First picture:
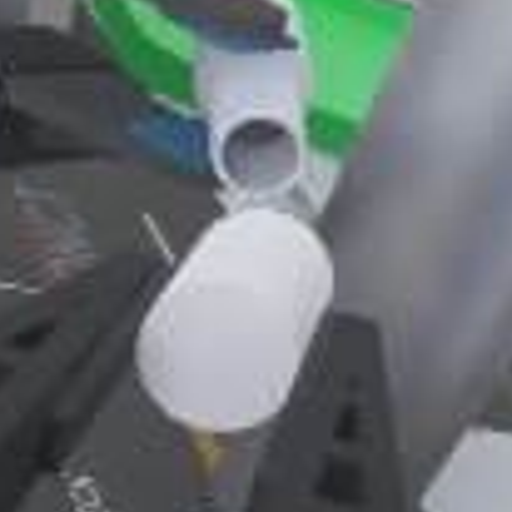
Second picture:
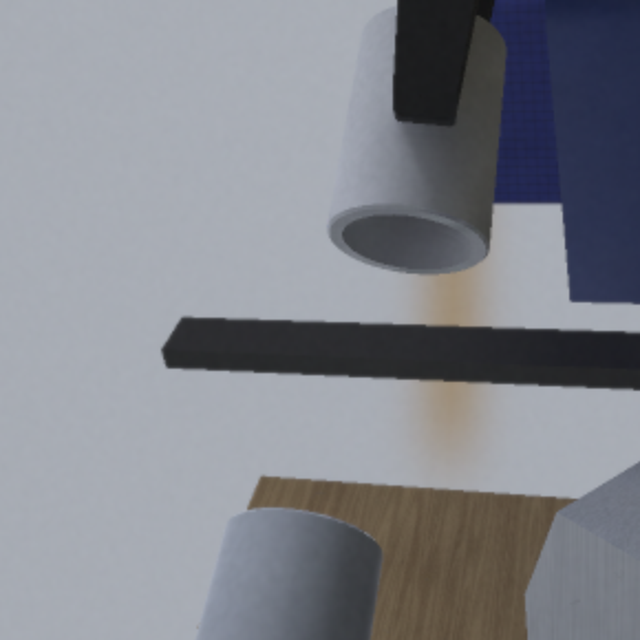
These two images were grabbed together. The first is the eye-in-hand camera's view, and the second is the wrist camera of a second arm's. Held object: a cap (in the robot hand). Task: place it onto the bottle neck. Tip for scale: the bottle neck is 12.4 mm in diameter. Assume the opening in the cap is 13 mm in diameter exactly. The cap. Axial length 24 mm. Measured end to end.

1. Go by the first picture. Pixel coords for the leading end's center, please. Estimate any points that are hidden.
(262, 276)

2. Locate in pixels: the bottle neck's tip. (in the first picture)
(260, 155)

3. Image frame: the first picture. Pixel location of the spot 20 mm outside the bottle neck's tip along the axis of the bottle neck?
(265, 213)

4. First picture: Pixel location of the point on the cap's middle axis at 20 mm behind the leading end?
(225, 343)

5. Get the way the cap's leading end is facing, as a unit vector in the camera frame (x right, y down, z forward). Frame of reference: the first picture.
[0.00, -0.28, 0.96]

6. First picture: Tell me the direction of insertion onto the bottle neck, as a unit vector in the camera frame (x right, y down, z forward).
[-0.21, -0.35, 0.91]

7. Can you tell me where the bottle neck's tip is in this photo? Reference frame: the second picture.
(304, 539)

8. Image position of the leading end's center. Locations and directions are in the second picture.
(407, 243)

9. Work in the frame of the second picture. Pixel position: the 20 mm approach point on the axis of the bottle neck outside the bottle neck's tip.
(350, 319)

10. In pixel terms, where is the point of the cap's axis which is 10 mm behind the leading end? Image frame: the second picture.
(419, 155)

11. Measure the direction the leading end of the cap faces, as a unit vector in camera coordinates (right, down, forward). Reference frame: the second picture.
[-0.12, 0.86, -0.49]

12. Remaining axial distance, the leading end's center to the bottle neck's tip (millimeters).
29.5 mm

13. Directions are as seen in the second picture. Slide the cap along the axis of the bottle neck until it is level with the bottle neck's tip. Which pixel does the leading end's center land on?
(354, 548)

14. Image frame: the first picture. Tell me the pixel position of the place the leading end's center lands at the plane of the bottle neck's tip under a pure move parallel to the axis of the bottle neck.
(255, 183)

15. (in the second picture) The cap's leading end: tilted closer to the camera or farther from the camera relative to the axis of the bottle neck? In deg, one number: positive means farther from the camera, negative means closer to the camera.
13

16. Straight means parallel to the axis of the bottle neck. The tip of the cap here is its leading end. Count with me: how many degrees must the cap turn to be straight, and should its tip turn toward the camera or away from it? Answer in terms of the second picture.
13 degrees, toward the camera.

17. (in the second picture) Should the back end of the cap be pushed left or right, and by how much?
Right, 2°
